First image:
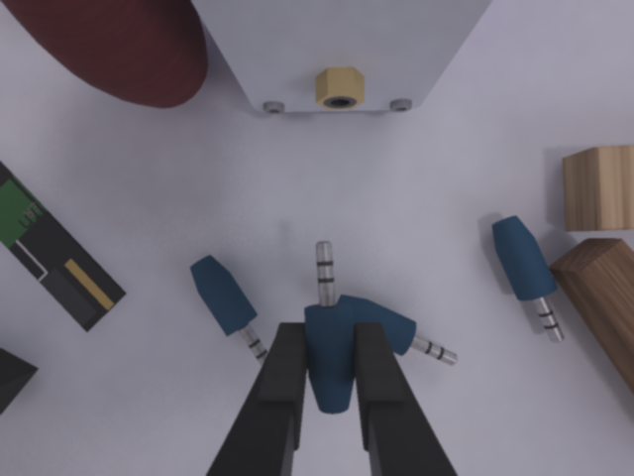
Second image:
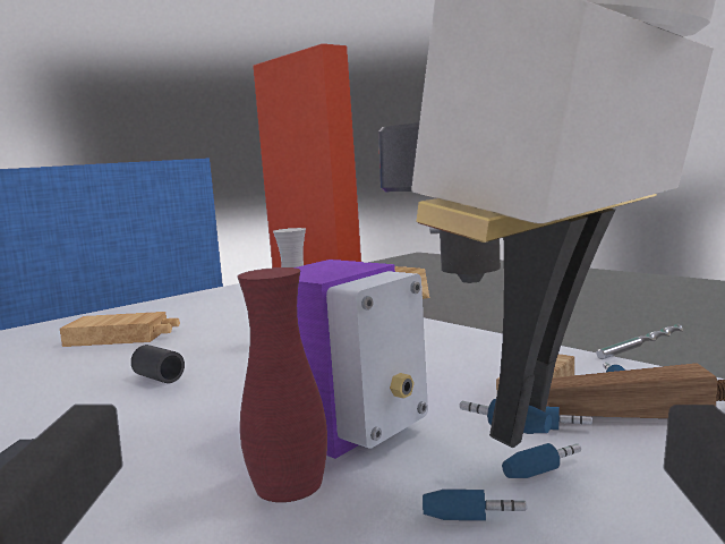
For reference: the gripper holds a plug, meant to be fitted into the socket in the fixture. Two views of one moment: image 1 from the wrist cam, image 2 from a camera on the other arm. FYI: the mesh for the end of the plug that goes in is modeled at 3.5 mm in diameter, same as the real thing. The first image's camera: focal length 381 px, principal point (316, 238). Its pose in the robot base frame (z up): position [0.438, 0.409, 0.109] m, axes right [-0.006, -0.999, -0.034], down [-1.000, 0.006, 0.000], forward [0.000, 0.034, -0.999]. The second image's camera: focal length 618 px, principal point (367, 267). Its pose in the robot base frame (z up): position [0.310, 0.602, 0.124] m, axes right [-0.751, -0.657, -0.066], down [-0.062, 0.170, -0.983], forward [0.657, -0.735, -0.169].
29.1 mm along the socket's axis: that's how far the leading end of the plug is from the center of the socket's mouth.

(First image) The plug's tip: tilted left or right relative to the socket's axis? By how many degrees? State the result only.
Left, 3 degrees
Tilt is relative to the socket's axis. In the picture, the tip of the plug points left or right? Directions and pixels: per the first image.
left
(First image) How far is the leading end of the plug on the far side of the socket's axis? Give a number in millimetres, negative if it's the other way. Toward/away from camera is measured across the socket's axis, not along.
0.5
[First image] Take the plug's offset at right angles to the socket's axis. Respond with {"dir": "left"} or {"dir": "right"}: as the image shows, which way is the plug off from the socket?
{"dir": "left"}
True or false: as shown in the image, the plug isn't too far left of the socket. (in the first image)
False
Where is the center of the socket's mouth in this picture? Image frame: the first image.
(340, 102)
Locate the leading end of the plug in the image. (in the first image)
(323, 241)
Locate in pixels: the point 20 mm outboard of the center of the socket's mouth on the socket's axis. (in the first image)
(340, 197)
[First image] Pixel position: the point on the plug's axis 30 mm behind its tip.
(332, 382)
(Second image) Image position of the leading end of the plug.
(460, 404)
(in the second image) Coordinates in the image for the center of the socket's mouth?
(407, 386)
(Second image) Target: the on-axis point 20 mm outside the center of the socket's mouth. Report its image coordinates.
(446, 396)
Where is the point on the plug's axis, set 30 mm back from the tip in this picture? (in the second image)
(534, 420)
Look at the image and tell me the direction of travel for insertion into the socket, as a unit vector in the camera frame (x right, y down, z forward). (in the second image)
[-0.75, -0.06, 0.66]
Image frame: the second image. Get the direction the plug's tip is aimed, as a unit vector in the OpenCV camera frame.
[-0.79, -0.05, 0.62]
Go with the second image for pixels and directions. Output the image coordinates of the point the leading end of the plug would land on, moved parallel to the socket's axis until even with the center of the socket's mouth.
(401, 390)
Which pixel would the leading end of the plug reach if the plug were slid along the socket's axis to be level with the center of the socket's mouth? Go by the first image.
(322, 103)
